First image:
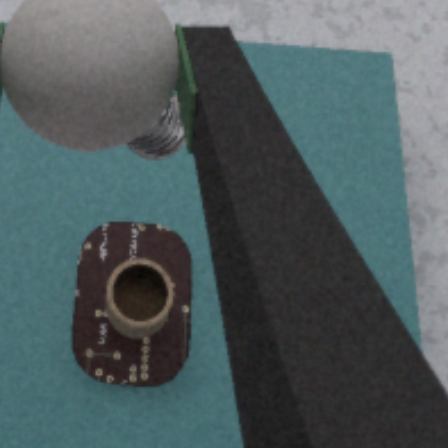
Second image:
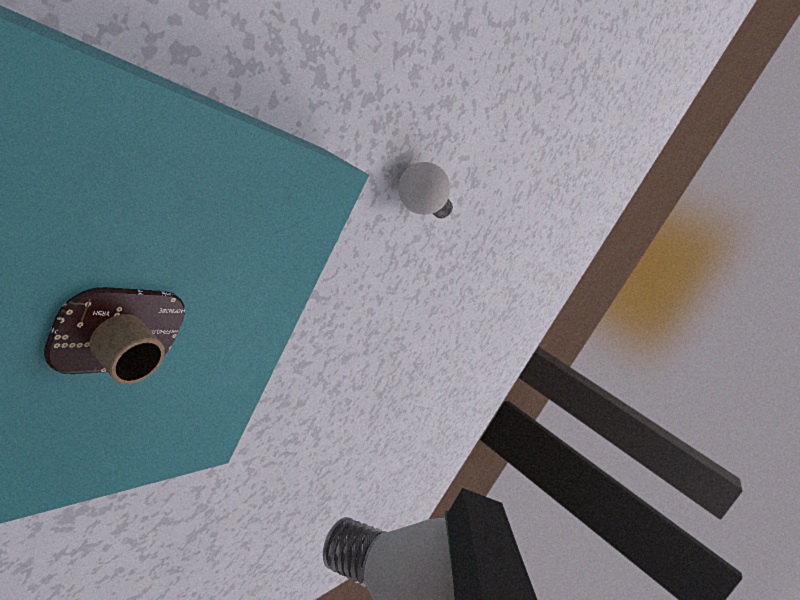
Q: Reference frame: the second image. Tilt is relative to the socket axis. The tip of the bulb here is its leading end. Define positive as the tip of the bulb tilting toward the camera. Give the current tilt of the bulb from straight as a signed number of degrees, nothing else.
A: -19
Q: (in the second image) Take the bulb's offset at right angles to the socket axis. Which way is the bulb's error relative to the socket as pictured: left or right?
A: Right
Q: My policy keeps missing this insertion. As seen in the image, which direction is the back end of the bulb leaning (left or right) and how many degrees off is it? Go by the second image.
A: Right, 18 degrees
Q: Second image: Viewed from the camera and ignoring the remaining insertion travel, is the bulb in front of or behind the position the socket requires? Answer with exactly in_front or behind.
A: behind
